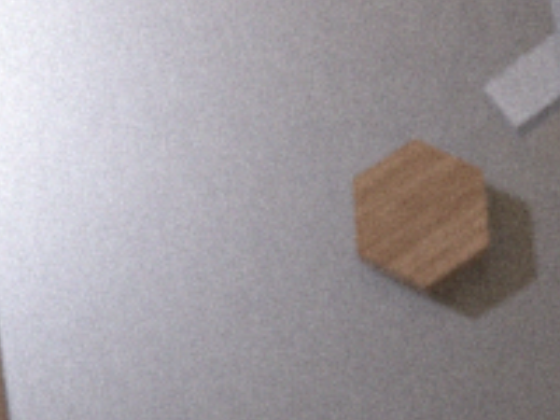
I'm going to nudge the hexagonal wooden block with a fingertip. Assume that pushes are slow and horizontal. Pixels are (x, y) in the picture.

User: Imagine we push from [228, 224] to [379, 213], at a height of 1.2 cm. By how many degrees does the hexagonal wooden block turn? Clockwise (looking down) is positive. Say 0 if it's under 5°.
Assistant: 0
